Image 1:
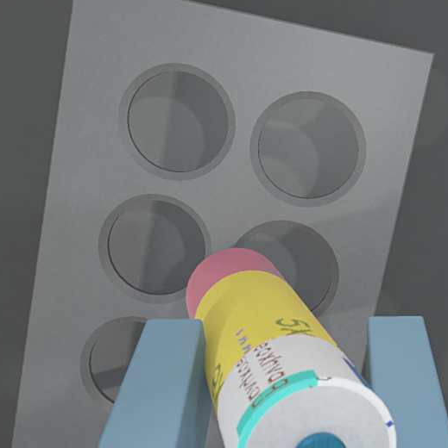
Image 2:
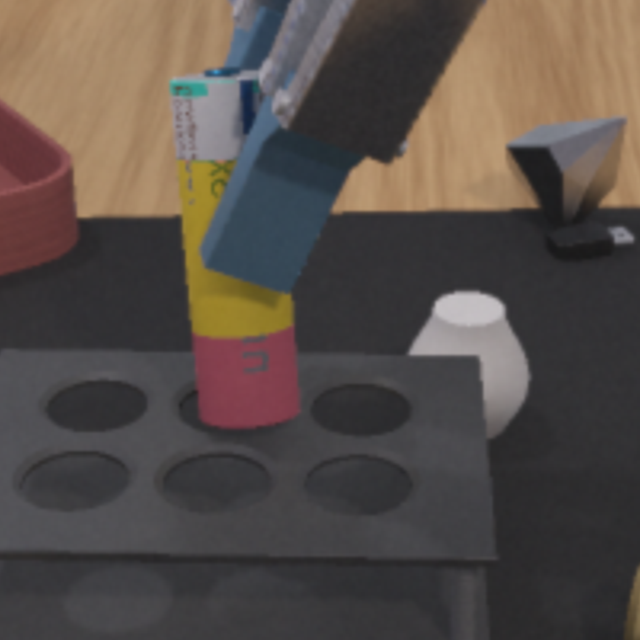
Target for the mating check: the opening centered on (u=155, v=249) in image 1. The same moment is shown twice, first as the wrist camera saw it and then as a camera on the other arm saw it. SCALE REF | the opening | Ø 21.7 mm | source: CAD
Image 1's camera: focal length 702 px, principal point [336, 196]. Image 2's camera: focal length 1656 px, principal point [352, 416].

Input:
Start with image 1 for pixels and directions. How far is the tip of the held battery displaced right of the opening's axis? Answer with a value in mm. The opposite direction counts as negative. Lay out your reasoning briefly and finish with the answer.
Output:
Tip at [234, 294], opening at [155, 249]
Gap along the axis ≈ 2.9 mm
Pushed straight in, it lands at [236, 290]
Its miss has a component of 79.8 px right
Scale that way ≈ 4.53 px/mm
Offset = 79.8 / 4.53 = 17.6 mm
Final answer: 17.6

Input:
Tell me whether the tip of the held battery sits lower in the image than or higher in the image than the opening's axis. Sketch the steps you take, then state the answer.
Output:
Tip at [234, 294], opening at [155, 249]
Gap along the axis ≈ 2.9 mm
Pushed straight in, it lands at [236, 290]
Its miss has a component of 40.5 px down in the image
Scale that way ≈ 4.36 px/mm
Offset = 40.5 / 4.36 = 9.3 mm
Final answer: Lower

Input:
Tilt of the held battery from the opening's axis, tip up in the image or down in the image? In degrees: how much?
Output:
Down, 1 deg

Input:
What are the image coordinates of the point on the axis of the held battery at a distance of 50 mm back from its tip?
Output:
[283, 390]

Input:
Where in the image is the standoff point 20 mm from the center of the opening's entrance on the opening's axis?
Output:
[128, 276]

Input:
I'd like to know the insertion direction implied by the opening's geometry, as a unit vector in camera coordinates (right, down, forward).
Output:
[0.00, -0.18, 0.98]

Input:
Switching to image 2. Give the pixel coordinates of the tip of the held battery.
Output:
[250, 414]

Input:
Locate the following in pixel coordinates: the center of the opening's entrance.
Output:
[216, 477]

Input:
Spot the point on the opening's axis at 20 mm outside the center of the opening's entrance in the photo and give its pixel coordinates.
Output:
[212, 392]

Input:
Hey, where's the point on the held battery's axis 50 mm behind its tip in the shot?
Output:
[230, 176]

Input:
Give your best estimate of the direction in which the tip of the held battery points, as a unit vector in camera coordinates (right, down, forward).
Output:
[0.06, 0.96, 0.28]

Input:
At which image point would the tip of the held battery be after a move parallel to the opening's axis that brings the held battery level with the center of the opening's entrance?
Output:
[250, 426]

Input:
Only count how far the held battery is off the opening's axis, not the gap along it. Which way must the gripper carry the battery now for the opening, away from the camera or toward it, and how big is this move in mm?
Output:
Toward the camera, 18.5 mm.

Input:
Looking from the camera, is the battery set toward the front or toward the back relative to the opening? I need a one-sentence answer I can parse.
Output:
It is set toward the back.
